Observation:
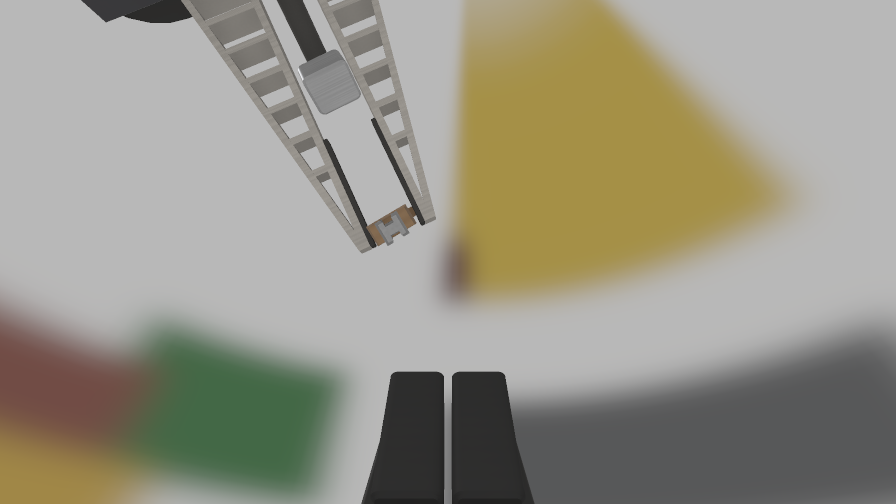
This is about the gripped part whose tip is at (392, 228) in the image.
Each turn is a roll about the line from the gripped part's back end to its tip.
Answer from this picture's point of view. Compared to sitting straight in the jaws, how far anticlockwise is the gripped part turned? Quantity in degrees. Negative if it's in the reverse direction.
5.9
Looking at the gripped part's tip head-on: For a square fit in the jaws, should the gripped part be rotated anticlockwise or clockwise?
Clockwise
